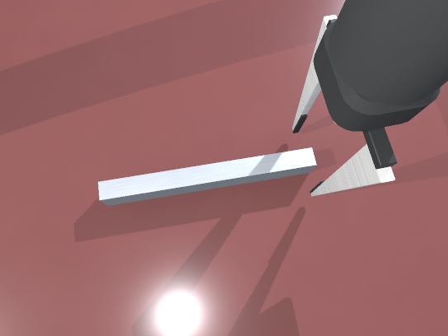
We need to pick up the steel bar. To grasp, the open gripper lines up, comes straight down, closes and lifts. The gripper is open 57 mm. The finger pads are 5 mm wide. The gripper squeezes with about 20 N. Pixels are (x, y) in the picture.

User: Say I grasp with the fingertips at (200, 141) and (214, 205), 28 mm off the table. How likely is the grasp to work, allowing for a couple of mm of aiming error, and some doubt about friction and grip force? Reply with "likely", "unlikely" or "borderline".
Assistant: unlikely
